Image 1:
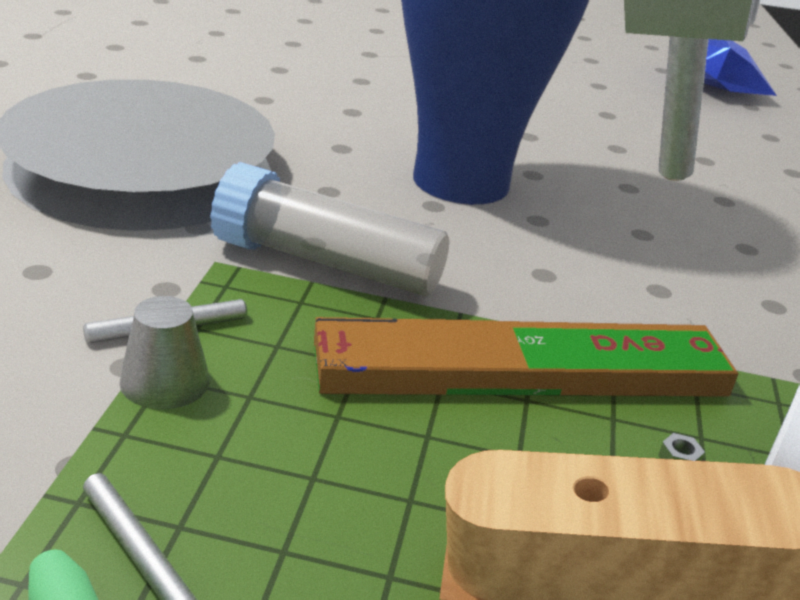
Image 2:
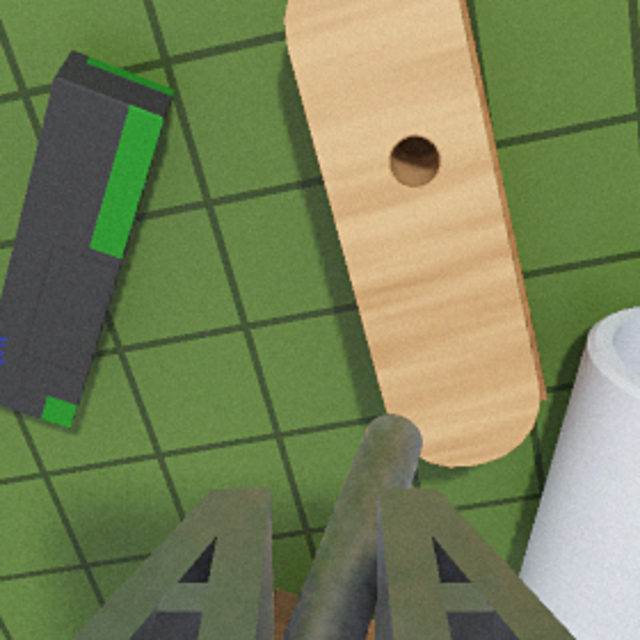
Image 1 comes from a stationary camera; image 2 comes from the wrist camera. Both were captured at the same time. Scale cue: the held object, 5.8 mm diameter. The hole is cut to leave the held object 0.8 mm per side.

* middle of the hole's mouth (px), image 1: x=591, y=488
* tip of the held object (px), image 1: x=675, y=174
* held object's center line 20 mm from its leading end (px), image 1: x=686, y=63
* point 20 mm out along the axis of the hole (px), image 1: x=597, y=415
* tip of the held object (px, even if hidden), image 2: x=394, y=438
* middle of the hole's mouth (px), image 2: x=414, y=162
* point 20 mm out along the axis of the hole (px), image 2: x=410, y=196
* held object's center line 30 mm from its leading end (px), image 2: x=339, y=596
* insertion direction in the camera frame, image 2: [0.09, -0.49, 0.87]
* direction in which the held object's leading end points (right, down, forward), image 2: [0.19, -0.48, 0.85]
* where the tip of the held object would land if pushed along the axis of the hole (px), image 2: x=414, y=230
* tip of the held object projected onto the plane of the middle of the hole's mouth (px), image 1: x=638, y=499
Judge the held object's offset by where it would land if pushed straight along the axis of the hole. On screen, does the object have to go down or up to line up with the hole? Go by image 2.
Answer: Up
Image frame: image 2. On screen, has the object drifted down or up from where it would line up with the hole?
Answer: Down
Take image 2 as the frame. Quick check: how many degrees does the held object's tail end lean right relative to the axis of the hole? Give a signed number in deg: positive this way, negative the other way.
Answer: -5.9
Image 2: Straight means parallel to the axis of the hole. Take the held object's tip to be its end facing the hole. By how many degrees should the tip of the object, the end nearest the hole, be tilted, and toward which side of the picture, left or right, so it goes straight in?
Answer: 5.9° to the left
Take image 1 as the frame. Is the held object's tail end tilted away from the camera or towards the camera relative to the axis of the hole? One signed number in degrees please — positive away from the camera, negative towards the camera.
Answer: -5.9
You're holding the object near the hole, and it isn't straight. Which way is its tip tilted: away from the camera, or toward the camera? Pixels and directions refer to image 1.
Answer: away
